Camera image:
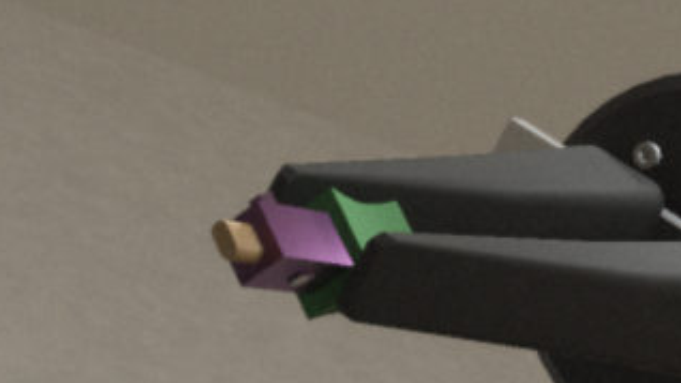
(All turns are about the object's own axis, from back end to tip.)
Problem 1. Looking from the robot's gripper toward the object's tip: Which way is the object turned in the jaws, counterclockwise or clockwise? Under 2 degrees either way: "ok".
Counterclockwise
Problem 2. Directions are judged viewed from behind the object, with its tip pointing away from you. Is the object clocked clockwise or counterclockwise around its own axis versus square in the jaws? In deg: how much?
Counterclockwise, 27 degrees
